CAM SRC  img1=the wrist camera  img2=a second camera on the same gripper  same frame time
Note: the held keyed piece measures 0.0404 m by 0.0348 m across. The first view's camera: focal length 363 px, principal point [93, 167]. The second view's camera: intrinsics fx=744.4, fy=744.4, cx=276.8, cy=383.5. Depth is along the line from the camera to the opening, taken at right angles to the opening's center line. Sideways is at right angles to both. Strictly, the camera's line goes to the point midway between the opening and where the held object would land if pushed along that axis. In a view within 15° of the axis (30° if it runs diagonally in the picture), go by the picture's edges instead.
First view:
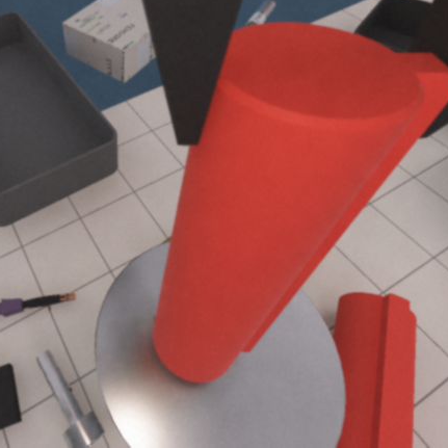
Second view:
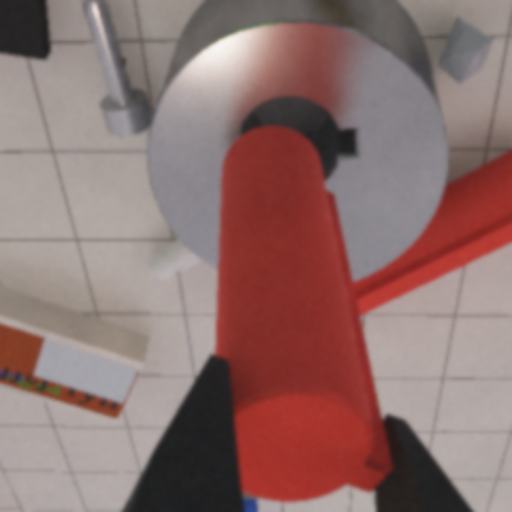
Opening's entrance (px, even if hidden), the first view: [193, 325]
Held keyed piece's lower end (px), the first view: [192, 338]
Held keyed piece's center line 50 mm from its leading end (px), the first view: [215, 285]
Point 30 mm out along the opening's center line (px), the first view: [204, 306]
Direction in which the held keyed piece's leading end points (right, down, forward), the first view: [0.04, 0.70, 0.71]
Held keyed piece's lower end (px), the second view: [271, 173]
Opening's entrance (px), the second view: [289, 147]
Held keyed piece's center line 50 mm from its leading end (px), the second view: [277, 248]
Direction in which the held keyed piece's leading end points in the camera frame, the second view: [-0.04, -0.65, 0.76]
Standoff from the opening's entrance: 8 mm
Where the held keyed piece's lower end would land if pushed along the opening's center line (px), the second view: [272, 161]
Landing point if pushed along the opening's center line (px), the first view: [189, 342]
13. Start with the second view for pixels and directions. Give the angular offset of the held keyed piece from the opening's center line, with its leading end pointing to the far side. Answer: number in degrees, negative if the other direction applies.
6
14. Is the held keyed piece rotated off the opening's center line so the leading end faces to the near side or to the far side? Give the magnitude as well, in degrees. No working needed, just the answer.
Far side, 6 deg
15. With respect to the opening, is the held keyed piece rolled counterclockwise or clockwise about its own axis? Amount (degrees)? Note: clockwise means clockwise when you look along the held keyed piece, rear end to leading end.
Clockwise, 35 deg
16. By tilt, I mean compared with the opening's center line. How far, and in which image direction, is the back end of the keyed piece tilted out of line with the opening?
4° to the right
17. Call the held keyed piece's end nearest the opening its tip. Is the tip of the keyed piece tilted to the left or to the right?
The tip is tilted to the left.
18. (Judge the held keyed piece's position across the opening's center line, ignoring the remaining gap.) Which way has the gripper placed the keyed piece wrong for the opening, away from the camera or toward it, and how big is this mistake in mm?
Away from the camera, 6 mm.
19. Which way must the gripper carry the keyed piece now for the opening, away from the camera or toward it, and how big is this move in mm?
Toward the camera, 6 mm.
